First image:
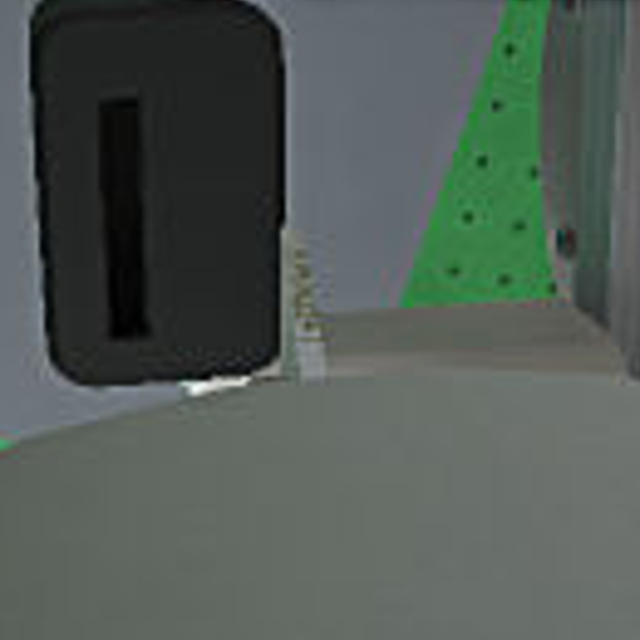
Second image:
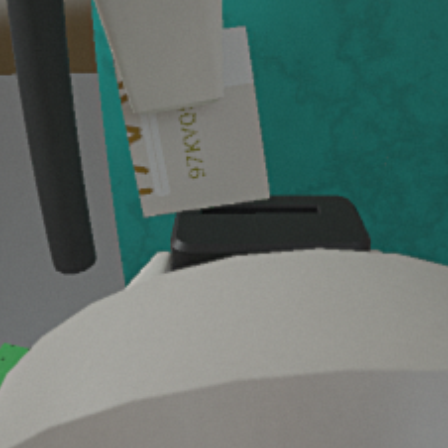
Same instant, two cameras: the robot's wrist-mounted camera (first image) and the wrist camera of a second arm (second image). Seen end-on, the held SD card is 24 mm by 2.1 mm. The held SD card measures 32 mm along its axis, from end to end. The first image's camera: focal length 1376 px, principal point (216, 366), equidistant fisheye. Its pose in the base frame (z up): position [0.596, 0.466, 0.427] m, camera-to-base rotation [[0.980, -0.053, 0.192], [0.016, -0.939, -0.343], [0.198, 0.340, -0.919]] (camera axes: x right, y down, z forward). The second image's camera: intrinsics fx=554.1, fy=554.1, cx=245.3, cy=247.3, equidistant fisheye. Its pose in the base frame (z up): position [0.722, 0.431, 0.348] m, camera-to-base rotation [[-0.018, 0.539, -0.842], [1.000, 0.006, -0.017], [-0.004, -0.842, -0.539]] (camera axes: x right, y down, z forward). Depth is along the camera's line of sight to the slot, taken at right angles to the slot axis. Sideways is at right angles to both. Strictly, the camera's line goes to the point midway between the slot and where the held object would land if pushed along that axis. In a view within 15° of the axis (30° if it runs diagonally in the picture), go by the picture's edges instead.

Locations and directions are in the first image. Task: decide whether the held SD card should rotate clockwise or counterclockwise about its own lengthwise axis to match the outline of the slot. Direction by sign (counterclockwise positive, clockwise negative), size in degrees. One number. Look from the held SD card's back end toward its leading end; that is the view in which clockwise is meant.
-1
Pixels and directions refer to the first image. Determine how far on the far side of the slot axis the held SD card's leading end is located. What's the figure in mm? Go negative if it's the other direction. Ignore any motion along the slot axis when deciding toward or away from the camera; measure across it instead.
+16.1
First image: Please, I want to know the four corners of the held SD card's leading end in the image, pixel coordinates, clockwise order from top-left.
(279, 226), (301, 226), (300, 434), (280, 434)
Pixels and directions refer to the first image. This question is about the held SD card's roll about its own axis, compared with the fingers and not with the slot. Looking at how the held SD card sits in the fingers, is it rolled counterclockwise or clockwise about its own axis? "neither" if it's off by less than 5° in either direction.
neither
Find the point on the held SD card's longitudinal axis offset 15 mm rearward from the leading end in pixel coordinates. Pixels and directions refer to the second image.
(193, 128)
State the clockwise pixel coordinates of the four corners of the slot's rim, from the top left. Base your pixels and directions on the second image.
(202, 205), (316, 205), (319, 212), (201, 213)
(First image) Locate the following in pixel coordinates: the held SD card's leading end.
(290, 334)
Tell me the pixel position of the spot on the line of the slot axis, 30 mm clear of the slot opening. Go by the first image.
(149, 306)
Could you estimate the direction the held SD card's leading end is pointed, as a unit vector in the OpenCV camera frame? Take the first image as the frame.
[-0.01, -0.47, 0.88]
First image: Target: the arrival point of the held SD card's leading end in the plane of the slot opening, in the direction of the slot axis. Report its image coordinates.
(276, 310)
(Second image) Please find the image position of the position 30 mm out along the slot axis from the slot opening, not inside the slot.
(261, 74)
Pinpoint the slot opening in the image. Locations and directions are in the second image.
(260, 208)
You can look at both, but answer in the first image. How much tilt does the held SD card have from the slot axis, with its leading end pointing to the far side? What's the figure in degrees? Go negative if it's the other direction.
-5
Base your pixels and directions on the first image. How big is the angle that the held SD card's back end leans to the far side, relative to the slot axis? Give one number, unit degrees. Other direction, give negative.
+5
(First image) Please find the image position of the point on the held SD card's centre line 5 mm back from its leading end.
(293, 357)
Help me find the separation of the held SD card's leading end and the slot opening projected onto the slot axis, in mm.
8.0 mm
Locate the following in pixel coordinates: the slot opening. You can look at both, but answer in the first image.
(124, 220)
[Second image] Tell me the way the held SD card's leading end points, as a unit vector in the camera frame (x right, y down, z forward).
[0.14, 0.92, 0.37]
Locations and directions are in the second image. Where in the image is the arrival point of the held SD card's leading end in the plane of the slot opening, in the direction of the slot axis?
(208, 243)
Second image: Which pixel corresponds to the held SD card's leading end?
(206, 206)
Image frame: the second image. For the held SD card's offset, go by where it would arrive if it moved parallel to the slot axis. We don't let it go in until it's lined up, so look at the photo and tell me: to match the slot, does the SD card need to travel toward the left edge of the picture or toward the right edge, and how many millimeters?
Toward the right edge, 10.9 mm
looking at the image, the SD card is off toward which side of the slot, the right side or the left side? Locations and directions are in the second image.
the left side
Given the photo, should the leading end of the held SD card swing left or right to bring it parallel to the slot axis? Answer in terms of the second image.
Left
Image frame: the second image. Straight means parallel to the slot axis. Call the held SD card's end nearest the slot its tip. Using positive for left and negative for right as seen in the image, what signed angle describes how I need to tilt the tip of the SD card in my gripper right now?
8°
